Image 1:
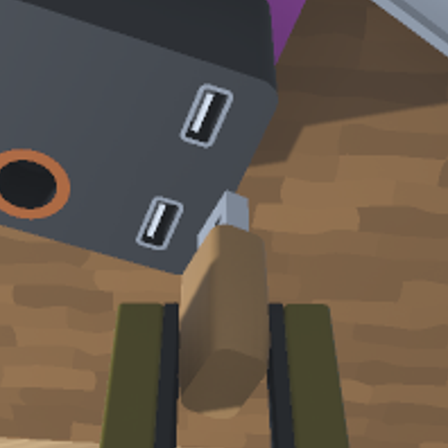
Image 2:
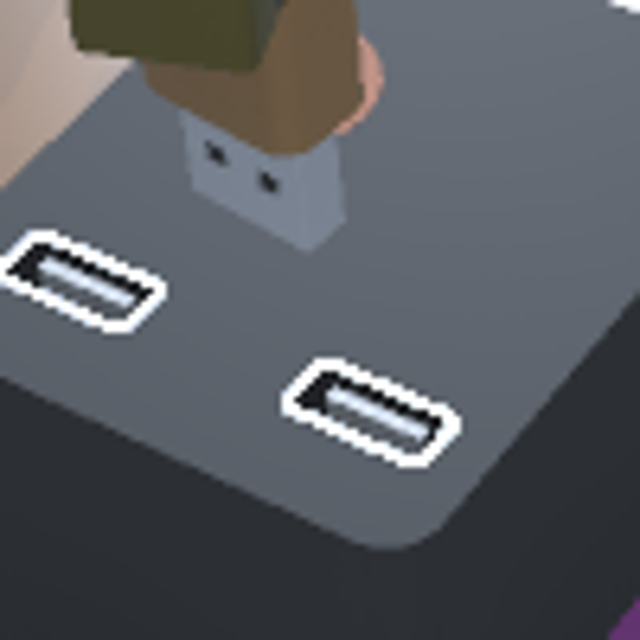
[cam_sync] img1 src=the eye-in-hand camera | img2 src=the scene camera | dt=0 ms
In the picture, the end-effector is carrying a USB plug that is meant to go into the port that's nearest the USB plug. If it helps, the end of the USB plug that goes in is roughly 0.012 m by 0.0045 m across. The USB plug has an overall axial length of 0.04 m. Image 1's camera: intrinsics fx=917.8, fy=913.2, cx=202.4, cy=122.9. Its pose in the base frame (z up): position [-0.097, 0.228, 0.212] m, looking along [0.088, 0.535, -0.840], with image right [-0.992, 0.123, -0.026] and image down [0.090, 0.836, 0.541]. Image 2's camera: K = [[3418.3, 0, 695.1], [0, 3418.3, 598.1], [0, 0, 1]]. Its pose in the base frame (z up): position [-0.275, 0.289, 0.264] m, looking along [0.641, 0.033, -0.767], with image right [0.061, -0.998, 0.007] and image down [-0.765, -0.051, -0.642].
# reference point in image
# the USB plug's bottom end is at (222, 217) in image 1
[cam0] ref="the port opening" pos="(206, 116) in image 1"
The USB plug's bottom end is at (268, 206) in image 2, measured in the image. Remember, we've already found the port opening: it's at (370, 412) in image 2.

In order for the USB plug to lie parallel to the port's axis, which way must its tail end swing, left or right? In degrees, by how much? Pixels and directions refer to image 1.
Left, 1 degree
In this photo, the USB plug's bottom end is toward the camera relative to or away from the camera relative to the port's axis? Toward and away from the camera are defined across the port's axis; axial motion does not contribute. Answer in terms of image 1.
Away
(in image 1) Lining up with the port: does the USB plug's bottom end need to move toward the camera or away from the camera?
Toward
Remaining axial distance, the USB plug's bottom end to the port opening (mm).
26.0 mm
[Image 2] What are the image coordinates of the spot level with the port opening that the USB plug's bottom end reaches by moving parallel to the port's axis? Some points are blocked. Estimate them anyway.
(296, 434)
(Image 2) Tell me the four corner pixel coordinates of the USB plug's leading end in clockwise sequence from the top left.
(191, 190), (229, 158), (346, 222), (308, 255)
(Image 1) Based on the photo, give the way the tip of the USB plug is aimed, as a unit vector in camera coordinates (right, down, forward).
[0.01, -0.54, 0.84]
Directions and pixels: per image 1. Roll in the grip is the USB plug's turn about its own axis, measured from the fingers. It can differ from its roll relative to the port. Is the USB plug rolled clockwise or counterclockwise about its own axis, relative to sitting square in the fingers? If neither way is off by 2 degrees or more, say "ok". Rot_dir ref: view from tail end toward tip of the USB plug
Clockwise
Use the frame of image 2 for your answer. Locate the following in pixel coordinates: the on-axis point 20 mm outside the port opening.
(353, 240)
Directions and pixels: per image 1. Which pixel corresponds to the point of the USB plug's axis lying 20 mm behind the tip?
(223, 292)
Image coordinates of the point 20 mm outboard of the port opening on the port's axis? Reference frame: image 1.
(203, 173)
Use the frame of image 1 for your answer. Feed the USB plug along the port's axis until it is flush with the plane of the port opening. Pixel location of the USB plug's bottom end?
(223, 138)
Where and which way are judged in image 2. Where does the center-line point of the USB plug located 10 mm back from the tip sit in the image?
(256, 110)
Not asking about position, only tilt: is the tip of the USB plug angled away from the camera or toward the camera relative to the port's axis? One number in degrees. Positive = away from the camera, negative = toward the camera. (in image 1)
0
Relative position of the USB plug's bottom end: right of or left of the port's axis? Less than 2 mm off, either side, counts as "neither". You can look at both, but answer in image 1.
Right
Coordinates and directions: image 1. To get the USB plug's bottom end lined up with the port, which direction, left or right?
Left
